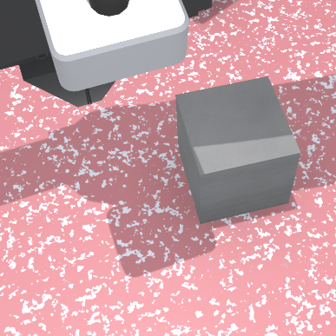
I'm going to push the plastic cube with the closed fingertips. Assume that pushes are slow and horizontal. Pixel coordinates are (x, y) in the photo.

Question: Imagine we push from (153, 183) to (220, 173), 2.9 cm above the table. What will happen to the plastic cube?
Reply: It slides, and turns counterclockwise by about 15° (seen from above).

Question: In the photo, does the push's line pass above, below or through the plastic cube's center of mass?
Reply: Below it

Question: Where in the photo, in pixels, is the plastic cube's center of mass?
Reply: (233, 150)
